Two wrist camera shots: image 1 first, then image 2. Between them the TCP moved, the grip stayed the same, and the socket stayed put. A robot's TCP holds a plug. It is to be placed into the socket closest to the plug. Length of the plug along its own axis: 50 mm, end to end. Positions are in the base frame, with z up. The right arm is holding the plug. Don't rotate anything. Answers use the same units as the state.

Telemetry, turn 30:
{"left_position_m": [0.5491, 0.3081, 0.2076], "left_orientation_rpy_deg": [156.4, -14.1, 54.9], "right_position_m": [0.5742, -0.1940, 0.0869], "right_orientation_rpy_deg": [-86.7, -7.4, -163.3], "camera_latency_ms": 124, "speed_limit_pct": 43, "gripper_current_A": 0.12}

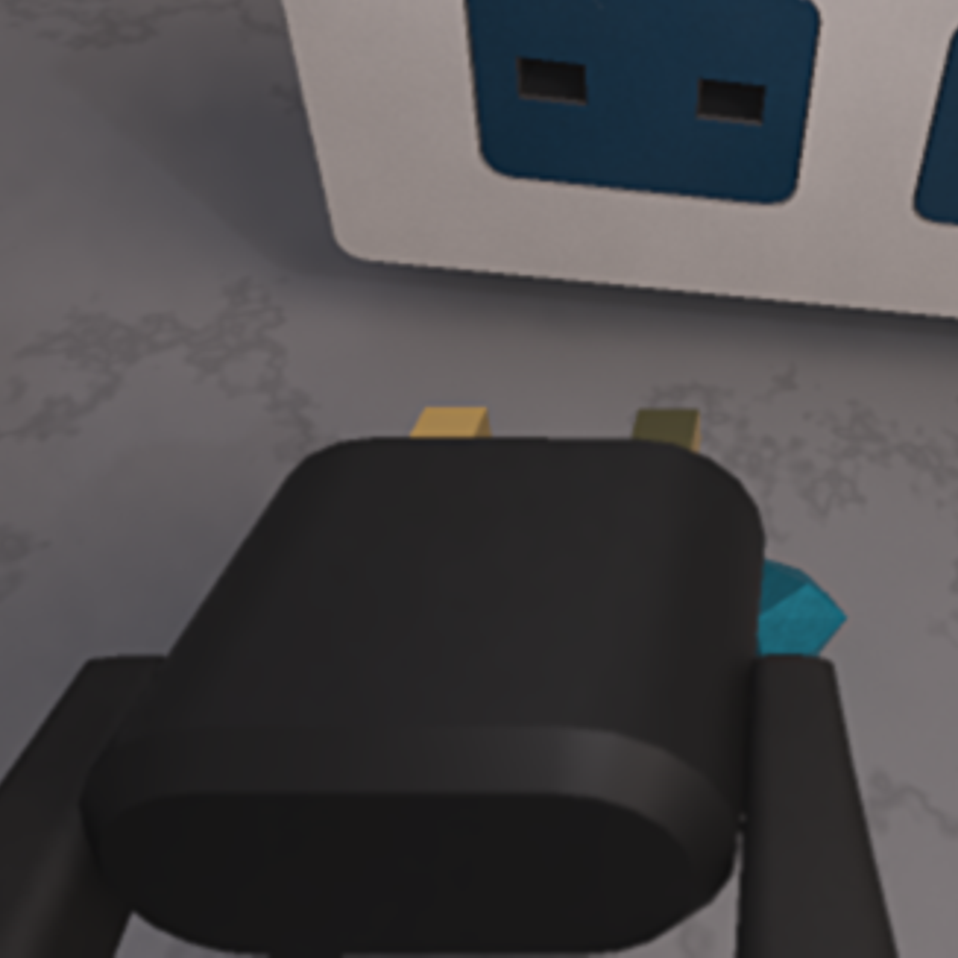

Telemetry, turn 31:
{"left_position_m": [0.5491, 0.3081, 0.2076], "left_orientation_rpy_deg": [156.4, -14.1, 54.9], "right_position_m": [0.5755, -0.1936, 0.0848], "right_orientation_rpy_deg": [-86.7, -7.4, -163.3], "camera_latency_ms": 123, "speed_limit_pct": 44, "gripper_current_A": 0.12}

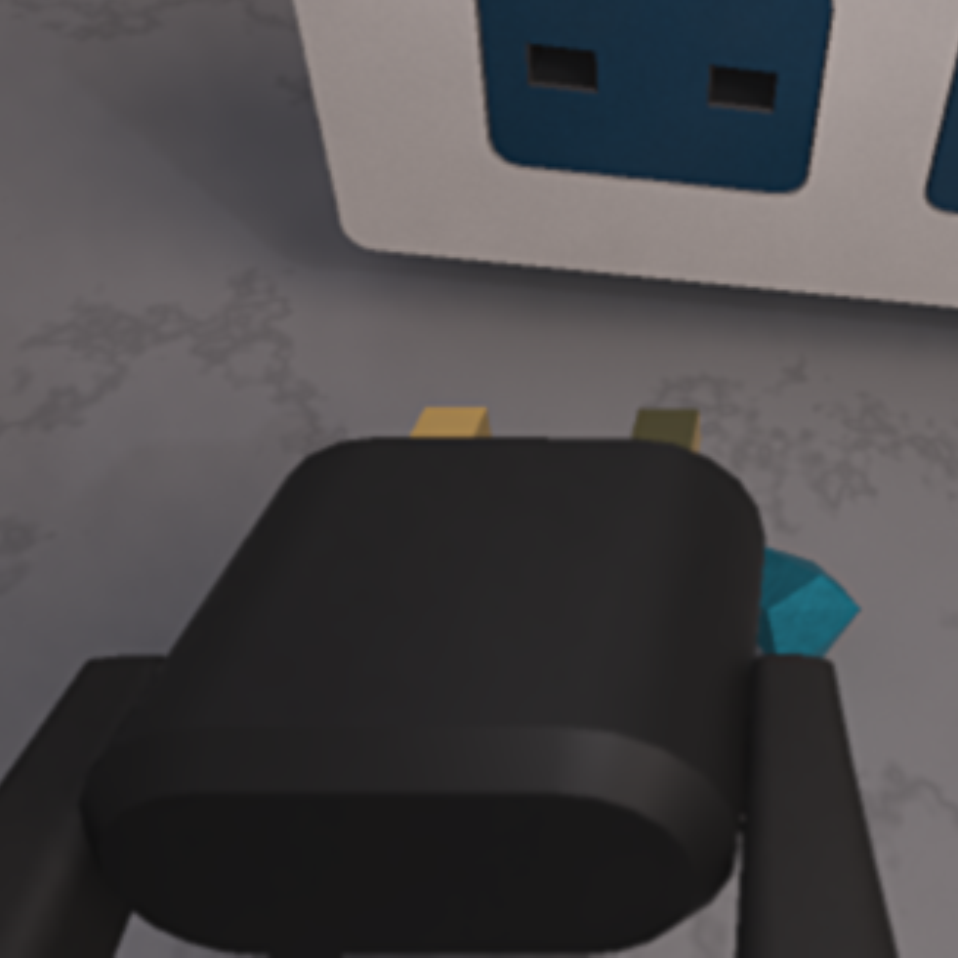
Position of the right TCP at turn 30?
[0.5742, -0.1940, 0.0869]

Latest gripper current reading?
0.12 A

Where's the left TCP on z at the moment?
0.2076 m
